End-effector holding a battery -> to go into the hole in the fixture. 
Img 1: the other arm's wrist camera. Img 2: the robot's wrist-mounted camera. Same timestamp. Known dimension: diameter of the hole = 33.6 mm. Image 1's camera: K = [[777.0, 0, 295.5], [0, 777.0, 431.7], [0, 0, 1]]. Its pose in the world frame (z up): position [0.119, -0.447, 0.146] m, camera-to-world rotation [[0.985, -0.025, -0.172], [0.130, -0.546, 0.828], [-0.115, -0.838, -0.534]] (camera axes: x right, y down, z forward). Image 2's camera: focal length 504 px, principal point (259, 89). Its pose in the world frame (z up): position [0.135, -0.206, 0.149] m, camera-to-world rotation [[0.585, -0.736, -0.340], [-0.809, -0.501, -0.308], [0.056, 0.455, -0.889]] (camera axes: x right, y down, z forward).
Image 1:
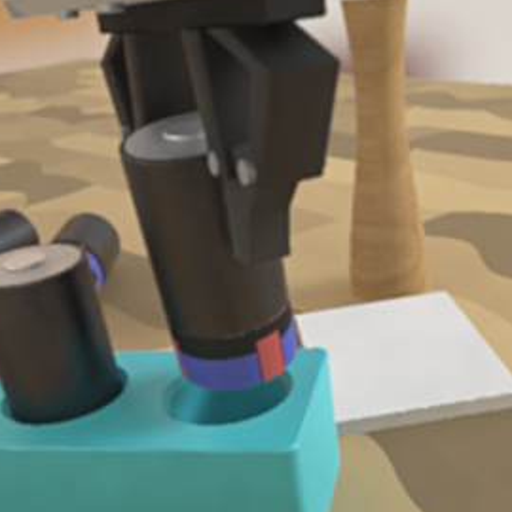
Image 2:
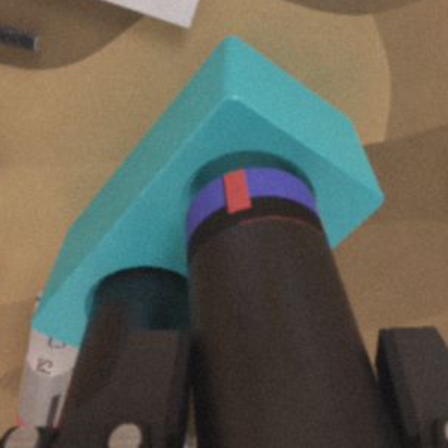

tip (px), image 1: (238, 354)
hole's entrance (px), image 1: (227, 389)
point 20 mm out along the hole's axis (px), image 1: (215, 325)
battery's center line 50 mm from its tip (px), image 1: (199, 180)
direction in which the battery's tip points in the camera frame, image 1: [0.14, 0.76, 0.64]
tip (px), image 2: (251, 217)
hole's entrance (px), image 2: (248, 207)
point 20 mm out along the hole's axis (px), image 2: (251, 263)
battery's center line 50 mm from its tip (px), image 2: (293, 433)
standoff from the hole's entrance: 9.5 mm
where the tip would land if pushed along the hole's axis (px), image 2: (249, 193)
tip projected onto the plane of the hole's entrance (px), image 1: (243, 384)
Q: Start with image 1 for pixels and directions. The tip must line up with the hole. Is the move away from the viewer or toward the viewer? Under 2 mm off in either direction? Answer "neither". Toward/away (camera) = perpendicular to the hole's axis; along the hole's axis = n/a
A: neither
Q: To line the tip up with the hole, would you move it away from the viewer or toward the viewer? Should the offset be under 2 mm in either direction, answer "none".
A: none
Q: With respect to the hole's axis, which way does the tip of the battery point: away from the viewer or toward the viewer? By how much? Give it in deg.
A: away, 7 degrees
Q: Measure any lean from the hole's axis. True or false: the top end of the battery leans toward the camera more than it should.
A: True
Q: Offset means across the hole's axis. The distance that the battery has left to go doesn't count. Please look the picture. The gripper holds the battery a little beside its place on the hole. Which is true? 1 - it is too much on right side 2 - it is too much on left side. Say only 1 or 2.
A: 1
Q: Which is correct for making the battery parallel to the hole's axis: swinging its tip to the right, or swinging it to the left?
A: left
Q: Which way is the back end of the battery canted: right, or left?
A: It's canted left.
